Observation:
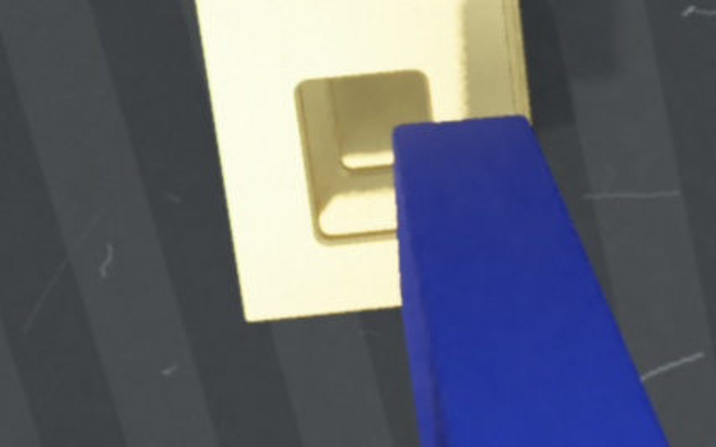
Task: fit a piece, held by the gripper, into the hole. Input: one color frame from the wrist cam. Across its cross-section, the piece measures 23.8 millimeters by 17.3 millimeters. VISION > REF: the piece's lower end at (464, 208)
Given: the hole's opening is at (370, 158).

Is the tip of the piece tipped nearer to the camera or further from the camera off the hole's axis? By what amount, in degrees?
further, 3°
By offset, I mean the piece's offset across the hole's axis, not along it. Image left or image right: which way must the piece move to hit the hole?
Image left
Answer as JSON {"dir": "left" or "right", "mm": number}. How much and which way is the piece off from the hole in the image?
{"dir": "right", "mm": 13}
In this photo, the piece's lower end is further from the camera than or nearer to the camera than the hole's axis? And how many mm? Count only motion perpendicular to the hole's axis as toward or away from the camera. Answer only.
nearer, 5 mm
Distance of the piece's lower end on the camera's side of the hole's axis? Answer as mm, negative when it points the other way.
+5
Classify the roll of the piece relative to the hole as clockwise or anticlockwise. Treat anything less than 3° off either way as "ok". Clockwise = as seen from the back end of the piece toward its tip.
clockwise
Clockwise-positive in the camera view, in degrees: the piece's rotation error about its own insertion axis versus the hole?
4°
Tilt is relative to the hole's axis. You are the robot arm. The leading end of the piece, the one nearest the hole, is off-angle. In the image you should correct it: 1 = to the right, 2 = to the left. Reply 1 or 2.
1
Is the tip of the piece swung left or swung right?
It's swung left.
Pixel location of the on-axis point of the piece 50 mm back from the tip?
(515, 401)
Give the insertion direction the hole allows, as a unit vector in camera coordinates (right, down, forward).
[-0.07, -0.24, 0.97]
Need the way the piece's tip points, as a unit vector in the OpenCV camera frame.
[-0.22, -0.21, 0.95]
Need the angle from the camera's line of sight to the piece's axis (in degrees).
23°
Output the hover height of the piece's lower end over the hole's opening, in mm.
23 mm
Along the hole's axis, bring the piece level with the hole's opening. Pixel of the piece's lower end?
(472, 141)
